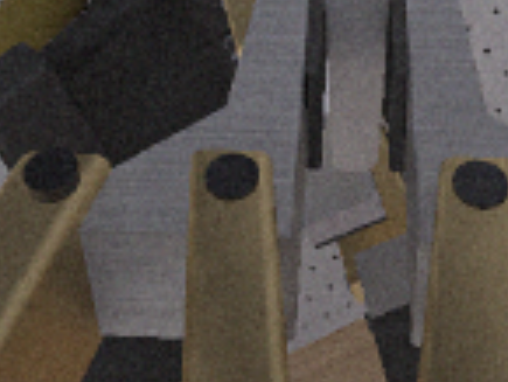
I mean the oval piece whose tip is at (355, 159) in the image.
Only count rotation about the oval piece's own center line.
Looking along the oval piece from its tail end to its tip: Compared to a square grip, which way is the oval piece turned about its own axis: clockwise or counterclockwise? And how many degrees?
counterclockwise, 7°
